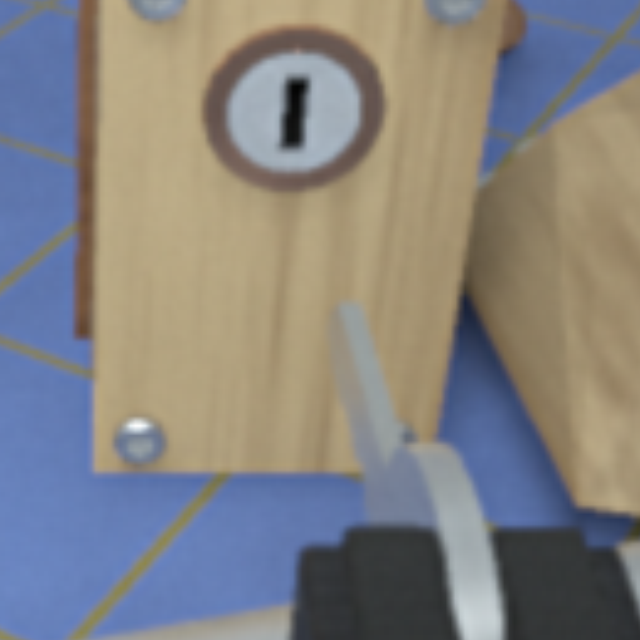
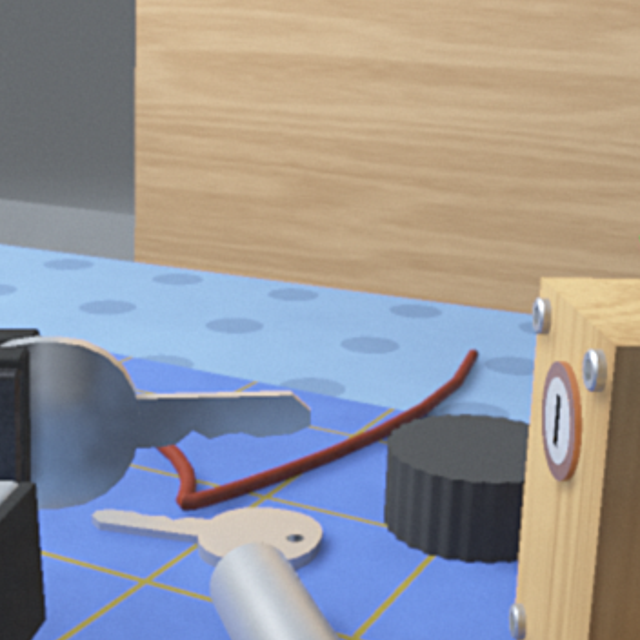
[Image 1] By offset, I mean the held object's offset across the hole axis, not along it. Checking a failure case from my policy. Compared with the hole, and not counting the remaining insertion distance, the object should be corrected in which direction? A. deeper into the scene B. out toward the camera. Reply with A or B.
A

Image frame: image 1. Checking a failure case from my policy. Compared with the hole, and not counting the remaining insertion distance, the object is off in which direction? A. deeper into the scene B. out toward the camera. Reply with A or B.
B

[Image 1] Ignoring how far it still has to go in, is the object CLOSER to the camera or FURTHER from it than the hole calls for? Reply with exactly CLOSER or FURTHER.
CLOSER

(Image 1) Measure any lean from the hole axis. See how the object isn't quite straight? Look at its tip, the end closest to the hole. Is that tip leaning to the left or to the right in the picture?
Left
